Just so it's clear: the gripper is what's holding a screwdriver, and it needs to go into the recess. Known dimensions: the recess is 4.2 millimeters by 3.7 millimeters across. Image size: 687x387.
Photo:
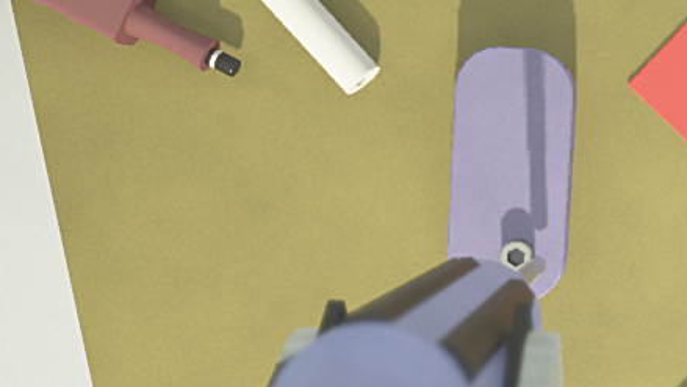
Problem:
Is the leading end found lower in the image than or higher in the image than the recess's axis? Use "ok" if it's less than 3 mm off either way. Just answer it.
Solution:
ok
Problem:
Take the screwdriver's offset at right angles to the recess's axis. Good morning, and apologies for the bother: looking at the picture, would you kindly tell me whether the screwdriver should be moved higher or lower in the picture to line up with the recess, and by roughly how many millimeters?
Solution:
Higher, by 1.5 mm
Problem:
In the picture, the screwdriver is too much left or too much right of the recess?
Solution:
Too much right
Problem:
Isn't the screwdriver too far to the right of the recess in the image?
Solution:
Yes
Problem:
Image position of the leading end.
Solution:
[538, 264]
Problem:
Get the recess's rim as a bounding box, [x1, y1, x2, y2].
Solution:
[507, 248, 524, 266]
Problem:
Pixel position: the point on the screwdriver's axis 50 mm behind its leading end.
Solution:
[505, 295]
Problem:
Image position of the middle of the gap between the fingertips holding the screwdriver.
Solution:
[439, 352]
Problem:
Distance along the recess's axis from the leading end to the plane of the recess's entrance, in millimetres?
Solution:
Hard to tell when looking along the axis: about 0 to 9 mm. A side view would help.
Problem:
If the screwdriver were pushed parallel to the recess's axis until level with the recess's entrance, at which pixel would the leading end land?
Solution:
[538, 264]
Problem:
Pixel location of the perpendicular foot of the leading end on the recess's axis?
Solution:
[515, 257]
